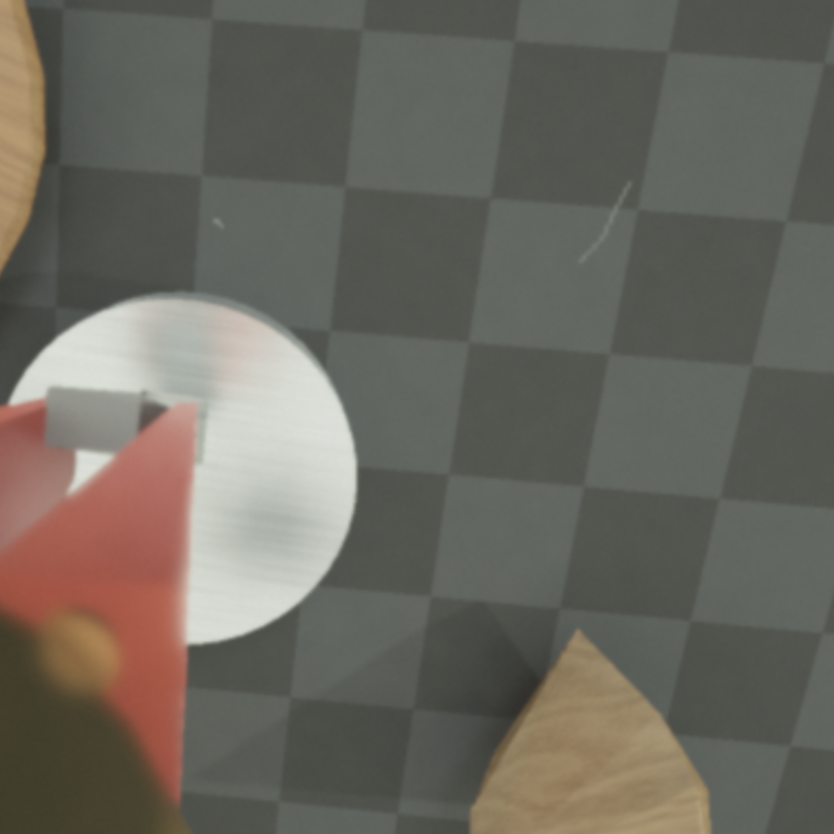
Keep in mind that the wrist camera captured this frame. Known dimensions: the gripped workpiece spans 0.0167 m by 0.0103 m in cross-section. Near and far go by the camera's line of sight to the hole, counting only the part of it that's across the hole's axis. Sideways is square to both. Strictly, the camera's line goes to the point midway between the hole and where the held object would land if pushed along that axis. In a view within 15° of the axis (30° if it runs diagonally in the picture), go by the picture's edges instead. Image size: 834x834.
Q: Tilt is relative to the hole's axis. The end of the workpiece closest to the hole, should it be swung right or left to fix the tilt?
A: It should be swung left.
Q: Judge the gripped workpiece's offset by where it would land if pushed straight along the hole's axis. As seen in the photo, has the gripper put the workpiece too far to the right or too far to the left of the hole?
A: It has put it too far to the right.
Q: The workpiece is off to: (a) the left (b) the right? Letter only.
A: b
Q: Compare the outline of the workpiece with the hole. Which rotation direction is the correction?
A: Clockwise
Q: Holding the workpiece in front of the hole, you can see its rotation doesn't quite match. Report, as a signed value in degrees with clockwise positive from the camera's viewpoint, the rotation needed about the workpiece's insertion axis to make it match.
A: +5.1 degrees
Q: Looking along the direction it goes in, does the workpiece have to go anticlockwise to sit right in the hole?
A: No
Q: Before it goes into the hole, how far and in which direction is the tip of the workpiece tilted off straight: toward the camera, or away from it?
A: 13.8° away from the camera
